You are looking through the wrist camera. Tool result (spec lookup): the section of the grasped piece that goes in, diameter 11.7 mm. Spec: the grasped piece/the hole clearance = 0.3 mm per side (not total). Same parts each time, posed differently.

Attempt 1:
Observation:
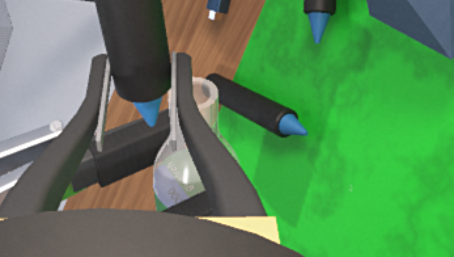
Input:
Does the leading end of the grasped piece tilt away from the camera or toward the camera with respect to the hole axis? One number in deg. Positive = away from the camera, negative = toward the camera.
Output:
1
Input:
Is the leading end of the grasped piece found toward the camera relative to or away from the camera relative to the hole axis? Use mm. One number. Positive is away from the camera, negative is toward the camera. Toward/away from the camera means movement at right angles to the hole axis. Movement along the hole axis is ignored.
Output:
-24
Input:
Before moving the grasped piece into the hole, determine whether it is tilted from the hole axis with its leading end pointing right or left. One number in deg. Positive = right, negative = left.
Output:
3
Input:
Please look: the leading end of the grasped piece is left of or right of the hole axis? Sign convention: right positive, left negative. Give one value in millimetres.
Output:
-14
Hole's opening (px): (192, 93)

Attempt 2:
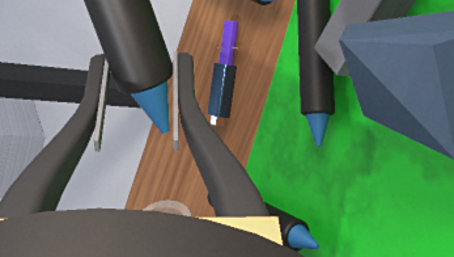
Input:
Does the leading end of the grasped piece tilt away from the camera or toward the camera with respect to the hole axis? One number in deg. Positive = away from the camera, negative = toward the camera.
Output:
-14
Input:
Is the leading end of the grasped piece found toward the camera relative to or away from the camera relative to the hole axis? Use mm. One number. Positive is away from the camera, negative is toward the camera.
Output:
-1
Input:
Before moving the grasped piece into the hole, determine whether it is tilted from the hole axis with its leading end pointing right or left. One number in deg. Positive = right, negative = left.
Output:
9
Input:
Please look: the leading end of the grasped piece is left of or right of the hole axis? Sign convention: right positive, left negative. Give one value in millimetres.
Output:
6
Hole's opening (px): (163, 219)
